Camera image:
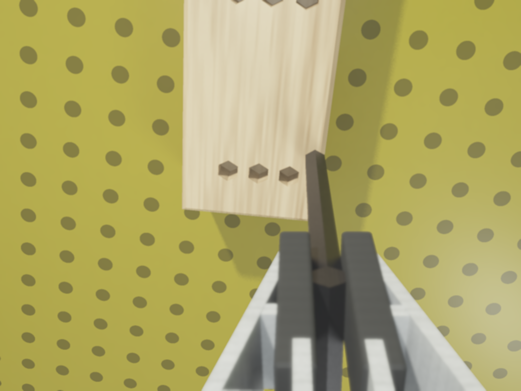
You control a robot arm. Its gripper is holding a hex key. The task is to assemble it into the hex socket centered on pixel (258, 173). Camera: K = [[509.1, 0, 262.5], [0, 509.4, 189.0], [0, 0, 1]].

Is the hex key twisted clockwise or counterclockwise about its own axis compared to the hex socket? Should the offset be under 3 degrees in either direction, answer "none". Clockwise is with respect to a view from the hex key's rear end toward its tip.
counterclockwise
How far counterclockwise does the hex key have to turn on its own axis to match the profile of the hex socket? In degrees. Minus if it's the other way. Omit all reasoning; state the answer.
-6
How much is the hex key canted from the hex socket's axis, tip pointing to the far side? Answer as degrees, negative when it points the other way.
+2
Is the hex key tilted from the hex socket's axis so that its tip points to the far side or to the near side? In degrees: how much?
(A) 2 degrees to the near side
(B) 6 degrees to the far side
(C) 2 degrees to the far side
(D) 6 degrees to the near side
C
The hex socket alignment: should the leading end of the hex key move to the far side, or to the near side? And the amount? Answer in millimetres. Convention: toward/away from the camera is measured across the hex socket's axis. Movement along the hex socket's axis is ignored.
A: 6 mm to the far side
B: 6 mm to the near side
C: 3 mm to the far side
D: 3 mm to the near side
A
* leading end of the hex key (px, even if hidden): x=314, y=159
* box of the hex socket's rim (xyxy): [248, 163, 268, 183]
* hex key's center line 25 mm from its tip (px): x=317, y=191
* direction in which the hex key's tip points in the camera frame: [0.06, -0.39, 0.92]
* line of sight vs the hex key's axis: 19 degrees
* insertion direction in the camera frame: [0.06, -0.42, 0.90]
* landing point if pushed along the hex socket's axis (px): x=314, y=157
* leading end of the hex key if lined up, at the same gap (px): x=257, y=175
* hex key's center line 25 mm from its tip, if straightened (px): x=318, y=194
